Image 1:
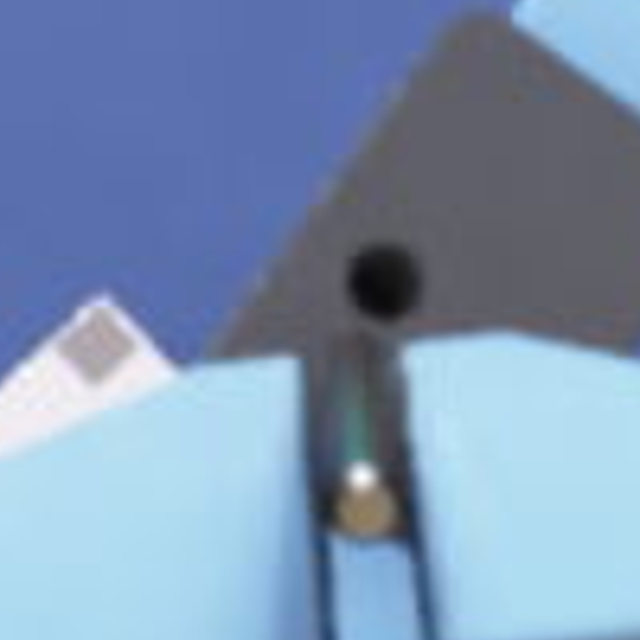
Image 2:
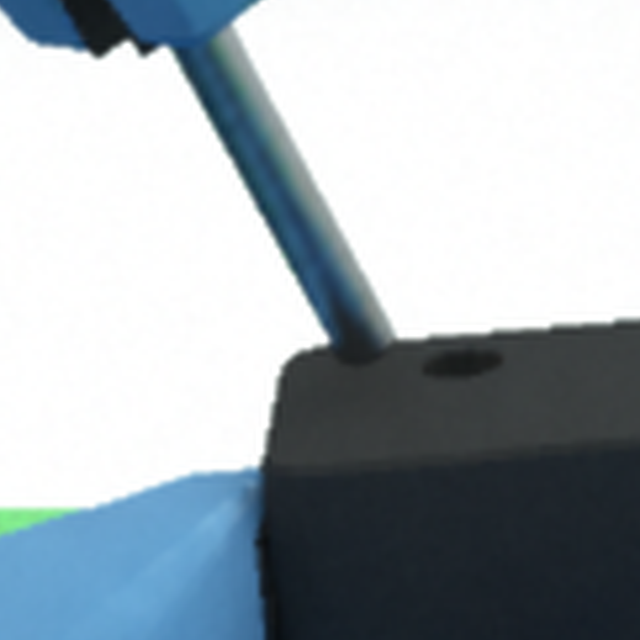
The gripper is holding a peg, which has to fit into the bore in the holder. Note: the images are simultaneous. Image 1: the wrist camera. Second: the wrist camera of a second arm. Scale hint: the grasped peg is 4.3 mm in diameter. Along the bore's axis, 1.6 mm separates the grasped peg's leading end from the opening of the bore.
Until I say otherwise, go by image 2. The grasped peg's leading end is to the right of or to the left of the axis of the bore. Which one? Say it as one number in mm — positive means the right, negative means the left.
-5.6

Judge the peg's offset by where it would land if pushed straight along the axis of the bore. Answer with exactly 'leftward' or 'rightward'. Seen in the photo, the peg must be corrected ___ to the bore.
rightward

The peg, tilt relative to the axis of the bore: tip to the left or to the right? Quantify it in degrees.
20 deg right

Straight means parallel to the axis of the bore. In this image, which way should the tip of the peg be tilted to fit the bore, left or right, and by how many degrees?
Left, 20 degrees

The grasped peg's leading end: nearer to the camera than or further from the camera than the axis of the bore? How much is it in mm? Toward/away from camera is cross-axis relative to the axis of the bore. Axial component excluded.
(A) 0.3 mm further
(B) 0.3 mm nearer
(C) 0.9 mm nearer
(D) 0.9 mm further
C

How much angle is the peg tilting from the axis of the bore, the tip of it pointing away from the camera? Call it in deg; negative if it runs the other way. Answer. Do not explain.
6

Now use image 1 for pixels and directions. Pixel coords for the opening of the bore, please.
(386, 282)

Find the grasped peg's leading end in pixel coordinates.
(354, 360)

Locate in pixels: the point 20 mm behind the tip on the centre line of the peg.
(361, 452)

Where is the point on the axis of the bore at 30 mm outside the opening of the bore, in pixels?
(463, 218)

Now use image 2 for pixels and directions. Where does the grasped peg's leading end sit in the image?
(371, 352)

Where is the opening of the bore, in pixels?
(460, 362)

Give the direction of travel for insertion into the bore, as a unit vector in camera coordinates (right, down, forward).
[0.06, 0.95, 0.30]

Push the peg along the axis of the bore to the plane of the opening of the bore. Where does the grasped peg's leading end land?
(373, 376)

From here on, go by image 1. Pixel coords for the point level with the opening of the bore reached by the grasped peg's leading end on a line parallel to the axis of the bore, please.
(351, 362)
